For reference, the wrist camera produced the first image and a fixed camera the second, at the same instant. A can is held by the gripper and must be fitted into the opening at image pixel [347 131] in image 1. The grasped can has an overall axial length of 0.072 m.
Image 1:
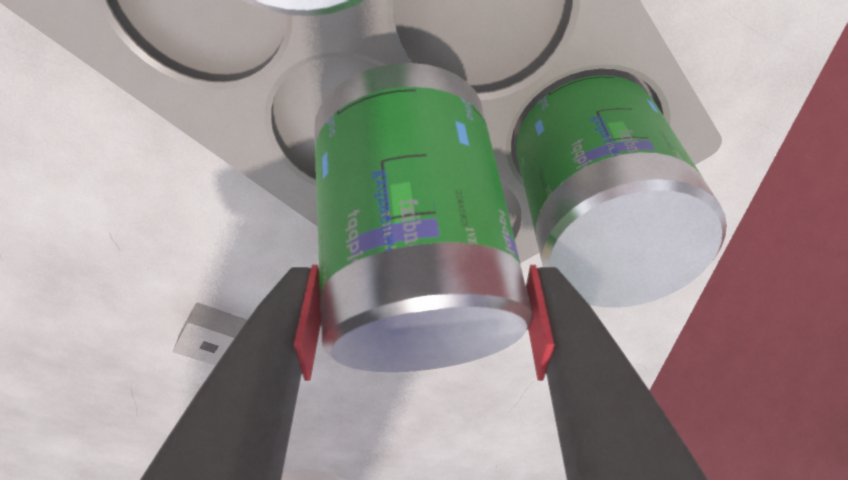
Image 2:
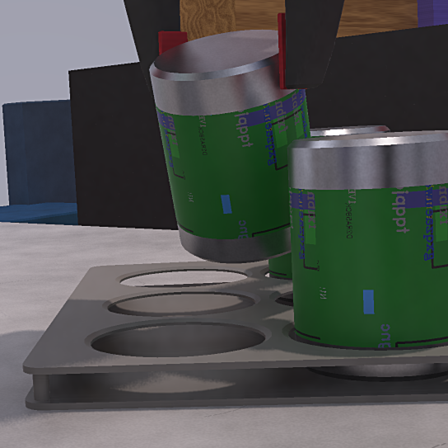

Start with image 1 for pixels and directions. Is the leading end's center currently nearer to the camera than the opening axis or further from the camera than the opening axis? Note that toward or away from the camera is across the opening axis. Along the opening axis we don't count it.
Nearer

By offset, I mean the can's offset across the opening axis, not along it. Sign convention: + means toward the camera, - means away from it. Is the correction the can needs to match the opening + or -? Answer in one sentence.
The correction is -.

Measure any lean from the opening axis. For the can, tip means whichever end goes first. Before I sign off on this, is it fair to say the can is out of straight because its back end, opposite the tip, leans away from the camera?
Yes

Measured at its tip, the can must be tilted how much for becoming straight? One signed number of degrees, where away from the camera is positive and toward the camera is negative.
+16°

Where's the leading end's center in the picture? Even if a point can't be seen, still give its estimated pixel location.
(399, 124)

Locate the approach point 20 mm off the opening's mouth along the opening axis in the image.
(341, 162)

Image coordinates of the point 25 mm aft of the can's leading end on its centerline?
(408, 189)

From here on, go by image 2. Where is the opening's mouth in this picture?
(180, 301)

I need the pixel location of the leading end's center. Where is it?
(250, 233)

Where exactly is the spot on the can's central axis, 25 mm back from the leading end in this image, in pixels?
(241, 173)

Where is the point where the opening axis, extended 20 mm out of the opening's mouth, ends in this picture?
(177, 250)

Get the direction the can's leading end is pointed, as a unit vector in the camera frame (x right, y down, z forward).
[0.22, 0.90, 0.39]

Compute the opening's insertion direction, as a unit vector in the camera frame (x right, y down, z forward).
[0.07, 0.99, 0.11]

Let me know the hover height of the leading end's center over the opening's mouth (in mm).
25.0

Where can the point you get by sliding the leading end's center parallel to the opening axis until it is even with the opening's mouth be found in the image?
(253, 298)

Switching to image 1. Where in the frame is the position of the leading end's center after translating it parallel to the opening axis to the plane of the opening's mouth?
(402, 86)

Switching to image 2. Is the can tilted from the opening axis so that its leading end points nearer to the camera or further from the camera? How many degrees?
18 deg further

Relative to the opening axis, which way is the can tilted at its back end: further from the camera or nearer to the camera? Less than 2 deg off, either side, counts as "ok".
Nearer
